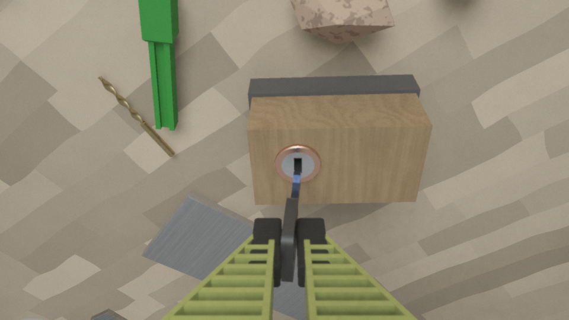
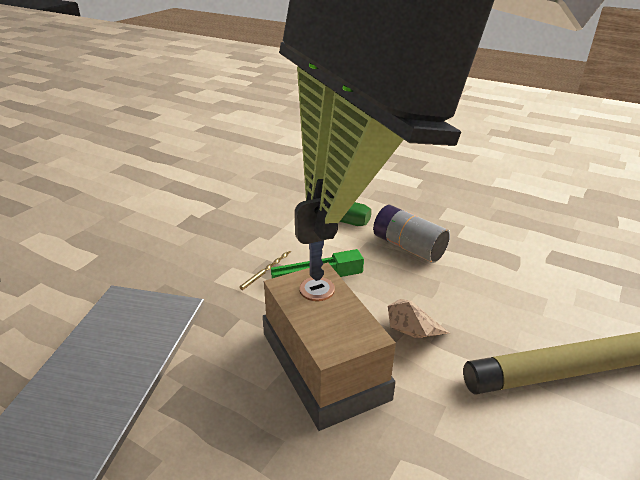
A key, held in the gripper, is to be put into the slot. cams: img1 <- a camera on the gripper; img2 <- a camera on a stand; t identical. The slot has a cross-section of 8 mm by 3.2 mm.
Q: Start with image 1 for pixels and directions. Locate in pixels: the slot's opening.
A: [297, 165]

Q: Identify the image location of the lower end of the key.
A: [297, 173]

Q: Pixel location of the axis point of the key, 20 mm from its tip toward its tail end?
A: [293, 207]

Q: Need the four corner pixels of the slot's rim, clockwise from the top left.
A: [293, 157], [301, 157], [302, 173], [294, 173]

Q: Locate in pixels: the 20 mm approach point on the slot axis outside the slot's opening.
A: [298, 199]

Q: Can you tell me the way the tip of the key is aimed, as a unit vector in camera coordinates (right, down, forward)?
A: [0.09, -0.59, 0.80]

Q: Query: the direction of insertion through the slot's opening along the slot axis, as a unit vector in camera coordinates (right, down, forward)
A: [0.00, -0.62, 0.79]

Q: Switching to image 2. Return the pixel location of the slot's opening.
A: [317, 287]

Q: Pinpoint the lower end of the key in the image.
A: [317, 279]

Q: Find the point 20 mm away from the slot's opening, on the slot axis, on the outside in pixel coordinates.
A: [317, 257]

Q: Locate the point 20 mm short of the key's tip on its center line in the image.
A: [316, 246]

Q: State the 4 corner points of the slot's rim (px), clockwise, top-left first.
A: [309, 287], [322, 283], [325, 286], [311, 290]

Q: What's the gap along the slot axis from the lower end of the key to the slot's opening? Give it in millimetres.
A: 5.2 mm

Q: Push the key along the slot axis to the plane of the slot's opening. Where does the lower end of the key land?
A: [317, 286]

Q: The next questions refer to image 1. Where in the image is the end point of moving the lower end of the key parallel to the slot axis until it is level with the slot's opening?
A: [297, 165]

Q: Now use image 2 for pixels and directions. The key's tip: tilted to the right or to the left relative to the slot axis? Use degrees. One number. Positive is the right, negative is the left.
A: 1

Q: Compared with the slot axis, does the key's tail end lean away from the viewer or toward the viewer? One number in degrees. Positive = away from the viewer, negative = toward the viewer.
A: 5

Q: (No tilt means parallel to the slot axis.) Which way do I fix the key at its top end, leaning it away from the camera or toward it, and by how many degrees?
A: Toward the camera, 5°

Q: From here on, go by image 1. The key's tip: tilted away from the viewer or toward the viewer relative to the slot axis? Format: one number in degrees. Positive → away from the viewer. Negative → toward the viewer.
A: 2

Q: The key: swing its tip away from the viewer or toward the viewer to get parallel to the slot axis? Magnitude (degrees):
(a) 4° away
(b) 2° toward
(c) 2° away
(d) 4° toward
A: b
